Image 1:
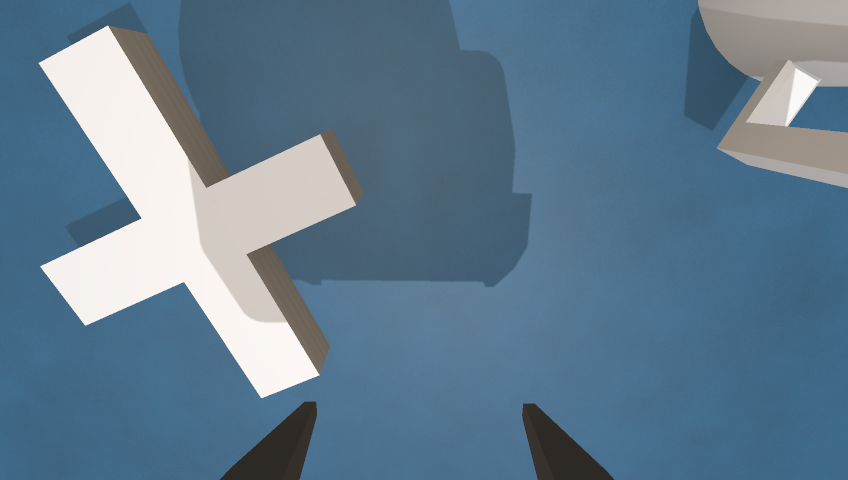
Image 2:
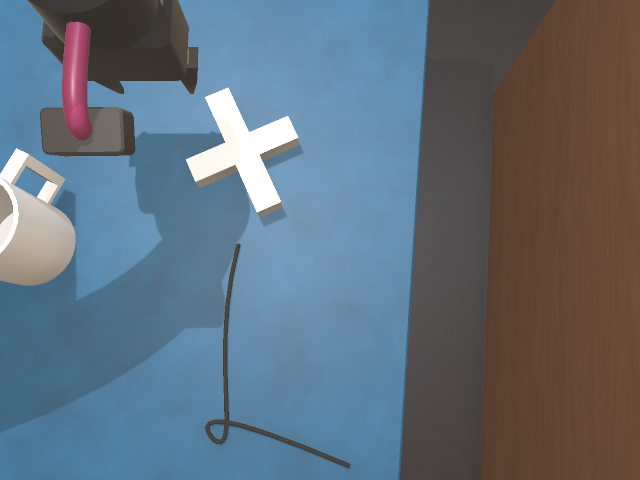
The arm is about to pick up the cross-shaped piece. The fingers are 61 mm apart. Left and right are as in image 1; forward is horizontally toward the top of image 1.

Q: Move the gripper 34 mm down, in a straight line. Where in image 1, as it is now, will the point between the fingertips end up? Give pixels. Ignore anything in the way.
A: (420, 347)

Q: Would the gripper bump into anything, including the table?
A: No

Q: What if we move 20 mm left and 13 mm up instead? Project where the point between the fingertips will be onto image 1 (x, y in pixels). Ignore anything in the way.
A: (343, 439)

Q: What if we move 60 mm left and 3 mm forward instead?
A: (216, 399)

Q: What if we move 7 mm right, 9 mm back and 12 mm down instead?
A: (440, 406)
